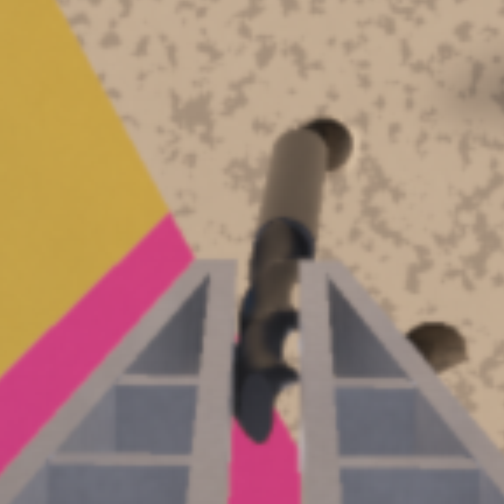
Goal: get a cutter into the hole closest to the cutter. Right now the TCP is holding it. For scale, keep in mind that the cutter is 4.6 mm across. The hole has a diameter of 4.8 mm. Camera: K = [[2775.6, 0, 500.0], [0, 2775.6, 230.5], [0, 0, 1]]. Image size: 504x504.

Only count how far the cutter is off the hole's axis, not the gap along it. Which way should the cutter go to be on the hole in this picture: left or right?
right
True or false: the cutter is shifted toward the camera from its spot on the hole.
True
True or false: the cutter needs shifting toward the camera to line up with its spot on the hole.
False
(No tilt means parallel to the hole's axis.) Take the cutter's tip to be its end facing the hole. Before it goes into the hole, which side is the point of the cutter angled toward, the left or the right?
It's angled toward the right.
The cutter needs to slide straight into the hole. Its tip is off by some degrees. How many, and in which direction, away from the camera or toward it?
1.9 degrees, away from the camera.
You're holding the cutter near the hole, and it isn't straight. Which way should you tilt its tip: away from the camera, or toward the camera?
toward
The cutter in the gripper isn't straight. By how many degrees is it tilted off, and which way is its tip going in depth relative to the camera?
1.9°, tip away from the camera
